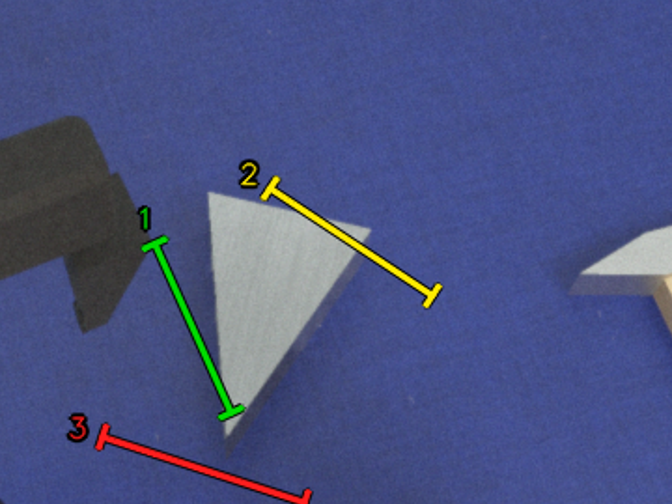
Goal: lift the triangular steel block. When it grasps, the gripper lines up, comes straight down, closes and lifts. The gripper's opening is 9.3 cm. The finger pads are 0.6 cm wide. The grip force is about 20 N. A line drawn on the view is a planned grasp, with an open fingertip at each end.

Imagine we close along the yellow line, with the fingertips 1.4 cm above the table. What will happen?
It slips out of the fingers as they lift.
